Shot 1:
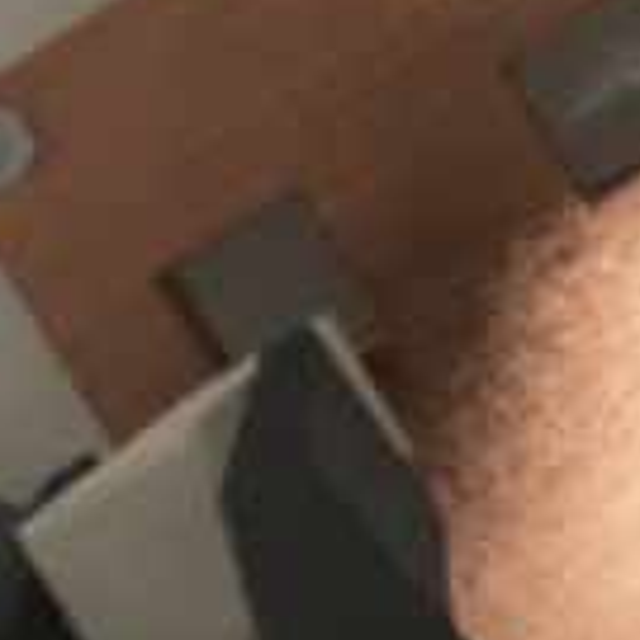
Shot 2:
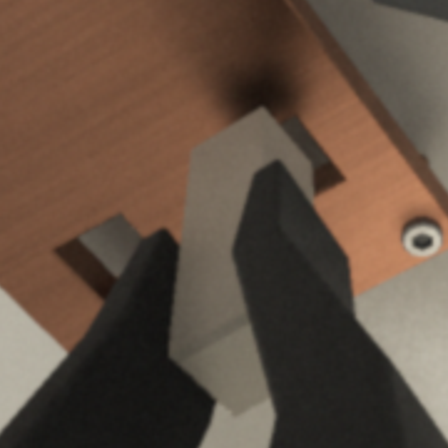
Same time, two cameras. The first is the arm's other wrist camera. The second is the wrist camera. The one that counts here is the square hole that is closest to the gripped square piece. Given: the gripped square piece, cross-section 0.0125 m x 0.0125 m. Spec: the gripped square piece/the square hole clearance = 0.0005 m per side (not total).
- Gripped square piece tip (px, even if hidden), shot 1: (304, 418)
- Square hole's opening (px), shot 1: (268, 304)
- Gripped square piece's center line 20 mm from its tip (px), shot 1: (240, 485)
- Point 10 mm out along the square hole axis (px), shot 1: (248, 330)
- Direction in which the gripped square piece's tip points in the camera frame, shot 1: [0.10, 0.03, 0.99]
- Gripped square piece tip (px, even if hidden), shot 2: (252, 152)
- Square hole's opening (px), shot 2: (283, 168)
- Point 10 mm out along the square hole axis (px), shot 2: (278, 209)
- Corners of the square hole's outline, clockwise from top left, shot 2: (222, 158), (295, 117), (343, 179), (272, 217)
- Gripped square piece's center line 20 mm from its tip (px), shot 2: (250, 246)
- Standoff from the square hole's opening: 7 mm
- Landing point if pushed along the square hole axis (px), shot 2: (256, 127)
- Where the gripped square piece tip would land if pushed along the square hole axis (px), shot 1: (314, 397)
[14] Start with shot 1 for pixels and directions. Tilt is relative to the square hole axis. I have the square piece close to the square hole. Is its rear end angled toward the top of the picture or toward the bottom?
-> Top
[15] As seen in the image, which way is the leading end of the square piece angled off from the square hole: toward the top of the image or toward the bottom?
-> bottom
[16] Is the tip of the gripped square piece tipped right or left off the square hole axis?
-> Right
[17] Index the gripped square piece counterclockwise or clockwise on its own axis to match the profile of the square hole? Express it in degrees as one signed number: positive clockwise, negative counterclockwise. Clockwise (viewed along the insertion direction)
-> 0
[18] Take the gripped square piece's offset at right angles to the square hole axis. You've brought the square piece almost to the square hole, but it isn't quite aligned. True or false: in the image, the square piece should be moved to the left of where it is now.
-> True
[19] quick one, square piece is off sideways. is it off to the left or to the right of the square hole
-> to the right
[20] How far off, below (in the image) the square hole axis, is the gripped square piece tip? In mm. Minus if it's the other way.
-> 8
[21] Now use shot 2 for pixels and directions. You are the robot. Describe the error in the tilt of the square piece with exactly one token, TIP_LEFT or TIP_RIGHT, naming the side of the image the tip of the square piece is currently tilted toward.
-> TIP_LEFT
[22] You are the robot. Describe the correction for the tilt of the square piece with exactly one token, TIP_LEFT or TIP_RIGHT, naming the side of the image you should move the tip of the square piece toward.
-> TIP_RIGHT
